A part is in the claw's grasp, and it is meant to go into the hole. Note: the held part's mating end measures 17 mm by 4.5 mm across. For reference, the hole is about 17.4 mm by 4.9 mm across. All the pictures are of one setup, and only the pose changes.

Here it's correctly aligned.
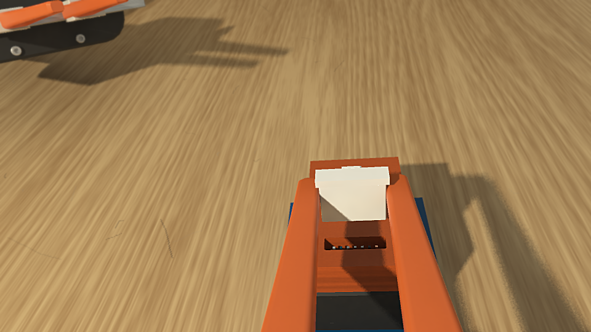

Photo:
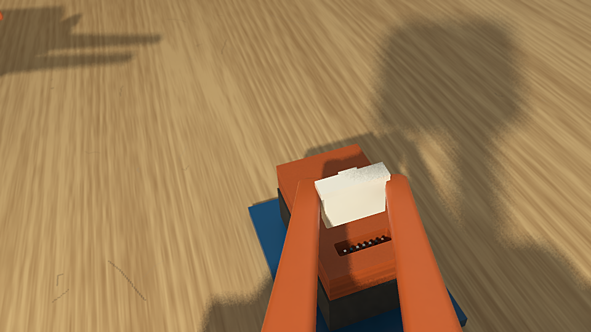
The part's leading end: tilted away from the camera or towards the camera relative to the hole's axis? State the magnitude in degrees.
1.3° away

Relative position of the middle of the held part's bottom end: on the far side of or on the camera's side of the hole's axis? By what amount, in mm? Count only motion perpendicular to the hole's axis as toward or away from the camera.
1.4 mm to the camera's side

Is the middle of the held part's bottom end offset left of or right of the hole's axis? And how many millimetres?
3.2 mm left

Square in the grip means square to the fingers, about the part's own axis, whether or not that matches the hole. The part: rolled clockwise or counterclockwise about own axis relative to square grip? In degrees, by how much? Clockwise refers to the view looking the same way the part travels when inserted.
19.6° counterclockwise

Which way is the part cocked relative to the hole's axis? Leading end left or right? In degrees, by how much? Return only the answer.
2.1° right

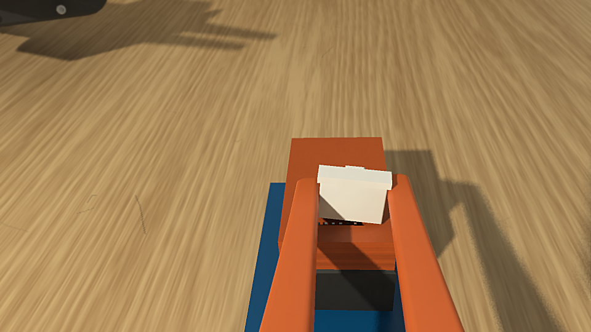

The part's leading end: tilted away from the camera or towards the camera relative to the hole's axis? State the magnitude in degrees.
0.1° away

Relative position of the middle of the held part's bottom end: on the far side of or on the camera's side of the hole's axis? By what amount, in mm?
0.1 mm to the camera's side

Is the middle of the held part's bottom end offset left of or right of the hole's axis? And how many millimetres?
4.5 mm right

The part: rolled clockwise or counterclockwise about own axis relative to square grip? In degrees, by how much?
3.6° clockwise

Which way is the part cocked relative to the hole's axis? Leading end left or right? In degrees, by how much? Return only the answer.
4.7° left

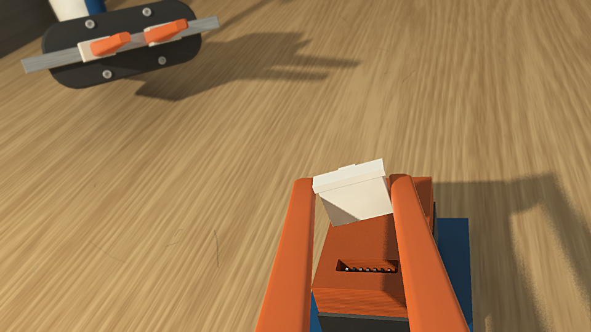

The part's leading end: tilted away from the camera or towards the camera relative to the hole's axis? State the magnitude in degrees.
2.9° towards

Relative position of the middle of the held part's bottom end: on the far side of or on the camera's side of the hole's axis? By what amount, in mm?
2.8 mm to the far side

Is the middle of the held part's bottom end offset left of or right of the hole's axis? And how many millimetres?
1.7 mm right

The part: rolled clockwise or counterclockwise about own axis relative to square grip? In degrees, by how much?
0.5° clockwise

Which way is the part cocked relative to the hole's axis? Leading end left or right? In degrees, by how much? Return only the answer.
7.8° right
